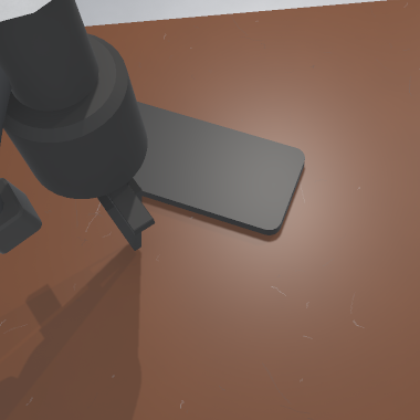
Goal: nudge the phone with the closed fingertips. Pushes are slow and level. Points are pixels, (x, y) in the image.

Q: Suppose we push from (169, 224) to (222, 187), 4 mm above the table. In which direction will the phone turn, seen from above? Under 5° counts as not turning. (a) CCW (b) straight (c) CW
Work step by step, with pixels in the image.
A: In the image, it goes mostly right.
The center of mass is at (198, 165).
The push's line passes below the center of mass.
Pushing right, below the center of mass, turns it counterclockwise.
Answer: a
